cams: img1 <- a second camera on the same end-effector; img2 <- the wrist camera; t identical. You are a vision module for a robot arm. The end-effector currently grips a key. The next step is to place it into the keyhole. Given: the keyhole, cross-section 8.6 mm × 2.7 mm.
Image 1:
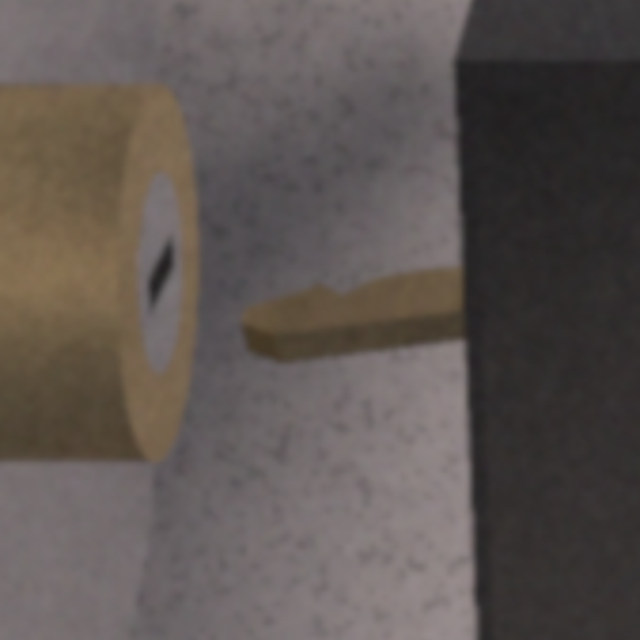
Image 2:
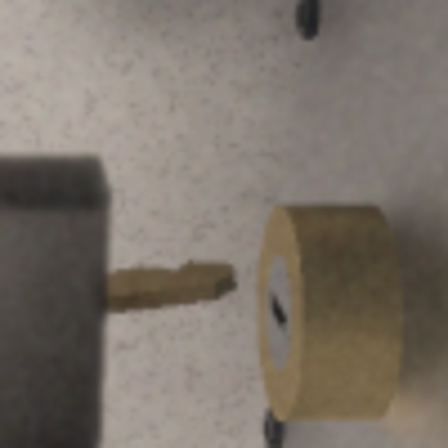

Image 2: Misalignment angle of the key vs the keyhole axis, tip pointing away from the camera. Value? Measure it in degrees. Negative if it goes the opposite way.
-3
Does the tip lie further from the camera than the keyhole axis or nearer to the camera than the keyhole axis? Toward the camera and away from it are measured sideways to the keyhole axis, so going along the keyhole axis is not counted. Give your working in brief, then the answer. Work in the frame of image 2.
Image 2: tip at [234, 275], keyhole at [278, 312]
Image 1: tip at [246, 329], keyhole at [160, 272]
Let g be the gap along the axis, d the offset away from image 2's camera, and s the offset downward in image 2
s ≈ -4.5 mm
In image 2 it looks 5.3 mm out along the axis: 0.98 g + 0.21 d = 5.3
In image 1 it looks 4.1 mm across the axis (down is positive): -0.73 d - 0.68 s = 4.1
Solving: g = 5.7 mm, d = -1.4 mm
Answer: Nearer
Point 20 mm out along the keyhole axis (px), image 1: [443, 272]
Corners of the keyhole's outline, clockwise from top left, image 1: [171, 231], [174, 265], [149, 315], [146, 280]
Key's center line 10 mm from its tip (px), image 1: [384, 311]
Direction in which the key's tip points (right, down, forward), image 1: [-0.99, 0.13, 0.05]
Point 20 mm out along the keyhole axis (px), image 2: [116, 312]
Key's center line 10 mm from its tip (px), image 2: [153, 286]
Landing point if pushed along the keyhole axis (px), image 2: [280, 275]
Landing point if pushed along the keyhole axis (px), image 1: [167, 329]
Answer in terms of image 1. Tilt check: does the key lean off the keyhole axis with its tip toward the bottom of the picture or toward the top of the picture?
Down
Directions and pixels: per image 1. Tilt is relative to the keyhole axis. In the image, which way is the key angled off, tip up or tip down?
Tip down
